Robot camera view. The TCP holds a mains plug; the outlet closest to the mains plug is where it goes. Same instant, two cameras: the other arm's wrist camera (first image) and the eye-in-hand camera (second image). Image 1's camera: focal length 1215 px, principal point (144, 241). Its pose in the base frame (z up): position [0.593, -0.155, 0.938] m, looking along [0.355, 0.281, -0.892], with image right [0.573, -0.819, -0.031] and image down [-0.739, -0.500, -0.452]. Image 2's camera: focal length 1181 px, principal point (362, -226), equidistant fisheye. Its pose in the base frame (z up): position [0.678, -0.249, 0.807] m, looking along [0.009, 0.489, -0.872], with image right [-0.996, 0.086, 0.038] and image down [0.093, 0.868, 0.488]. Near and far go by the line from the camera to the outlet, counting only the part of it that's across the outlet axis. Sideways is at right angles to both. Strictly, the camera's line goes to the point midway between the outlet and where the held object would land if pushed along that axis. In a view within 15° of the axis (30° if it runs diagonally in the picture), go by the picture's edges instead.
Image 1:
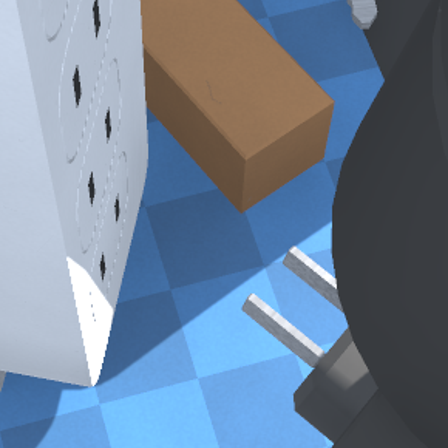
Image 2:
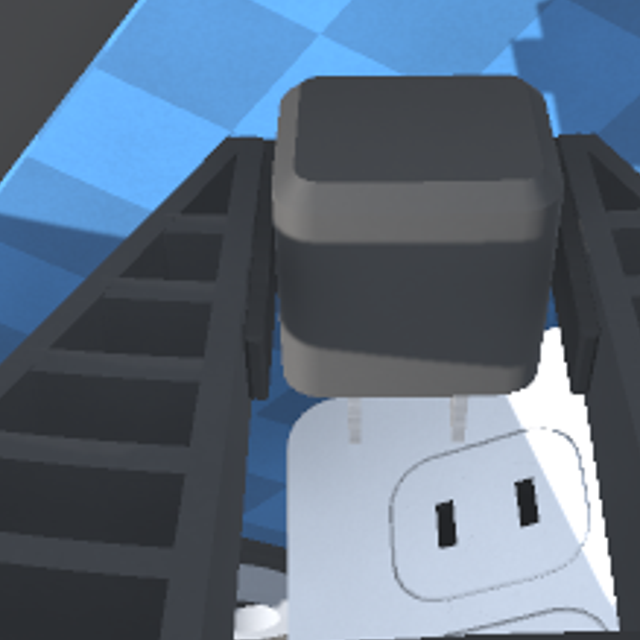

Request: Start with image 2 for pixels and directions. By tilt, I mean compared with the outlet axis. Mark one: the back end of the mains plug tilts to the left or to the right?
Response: right

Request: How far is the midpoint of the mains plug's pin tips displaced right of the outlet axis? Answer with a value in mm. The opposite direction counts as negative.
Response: 2.1

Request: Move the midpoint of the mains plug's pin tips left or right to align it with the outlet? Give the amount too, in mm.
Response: Left, 2.1 mm
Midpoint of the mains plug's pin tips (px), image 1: (266, 277)
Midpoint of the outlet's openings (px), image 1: (110, 237)
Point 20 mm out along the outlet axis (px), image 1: (213, 255)
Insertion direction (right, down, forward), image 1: [-0.98, -0.17, 0.12]
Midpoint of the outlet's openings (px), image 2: (486, 513)
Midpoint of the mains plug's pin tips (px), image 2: (405, 426)
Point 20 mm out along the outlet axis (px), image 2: (425, 464)
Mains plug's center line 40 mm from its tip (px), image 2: (414, 196)
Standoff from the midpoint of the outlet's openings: 30.5 mm
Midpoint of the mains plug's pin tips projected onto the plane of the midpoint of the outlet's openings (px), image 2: (500, 507)
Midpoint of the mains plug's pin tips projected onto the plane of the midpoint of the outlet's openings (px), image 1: (107, 249)
